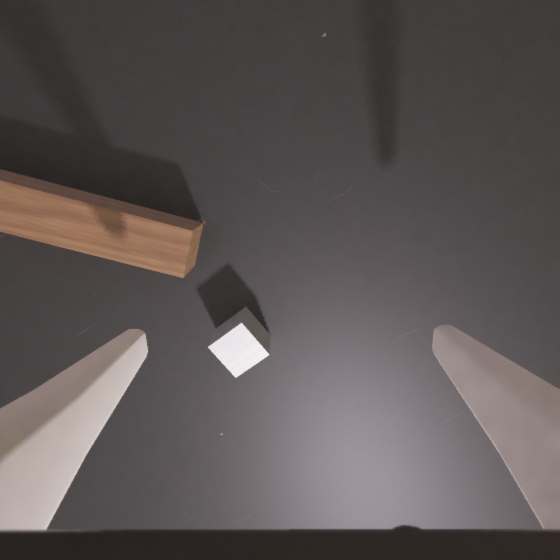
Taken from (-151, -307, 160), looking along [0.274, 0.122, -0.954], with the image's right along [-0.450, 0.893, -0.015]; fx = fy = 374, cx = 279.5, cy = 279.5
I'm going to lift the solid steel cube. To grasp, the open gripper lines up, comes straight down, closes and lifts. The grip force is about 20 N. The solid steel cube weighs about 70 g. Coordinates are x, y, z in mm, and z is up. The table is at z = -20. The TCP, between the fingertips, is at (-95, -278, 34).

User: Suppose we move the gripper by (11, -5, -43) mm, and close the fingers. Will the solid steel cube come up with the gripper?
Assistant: No.

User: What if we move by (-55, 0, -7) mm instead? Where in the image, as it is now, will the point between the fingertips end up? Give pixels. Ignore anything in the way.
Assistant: (359, 207)

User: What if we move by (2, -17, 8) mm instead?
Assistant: (244, 335)

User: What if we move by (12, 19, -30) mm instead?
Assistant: (312, 348)

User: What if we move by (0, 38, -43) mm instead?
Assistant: (356, 333)
